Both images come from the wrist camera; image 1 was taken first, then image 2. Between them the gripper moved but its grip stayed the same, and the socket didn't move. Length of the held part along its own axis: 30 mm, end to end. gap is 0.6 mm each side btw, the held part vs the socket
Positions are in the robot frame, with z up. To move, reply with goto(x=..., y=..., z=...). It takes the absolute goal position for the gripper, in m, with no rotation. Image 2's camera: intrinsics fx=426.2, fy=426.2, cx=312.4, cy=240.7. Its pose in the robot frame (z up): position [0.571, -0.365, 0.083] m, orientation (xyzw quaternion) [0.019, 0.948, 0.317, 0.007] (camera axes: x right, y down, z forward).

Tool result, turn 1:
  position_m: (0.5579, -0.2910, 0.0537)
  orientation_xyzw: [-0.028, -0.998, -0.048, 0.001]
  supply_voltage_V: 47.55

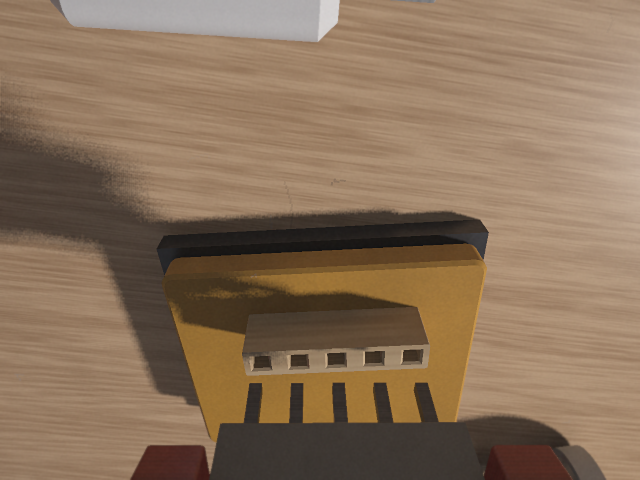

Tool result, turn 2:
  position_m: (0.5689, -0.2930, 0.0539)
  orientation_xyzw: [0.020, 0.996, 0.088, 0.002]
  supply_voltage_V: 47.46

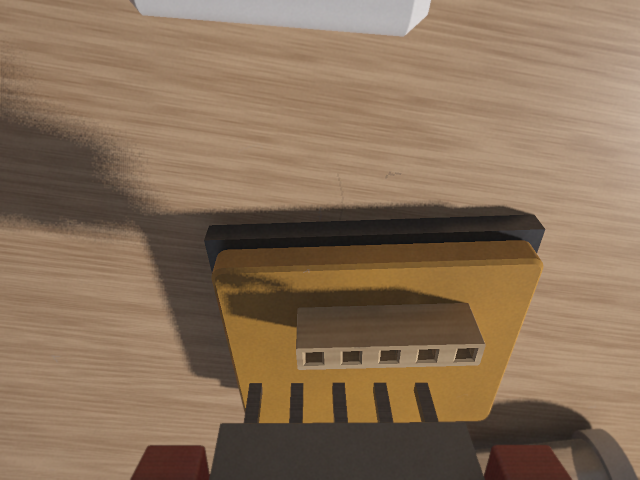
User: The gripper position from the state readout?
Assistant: (0.5689, -0.2930, 0.0539)
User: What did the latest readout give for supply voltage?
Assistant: 47.46 V
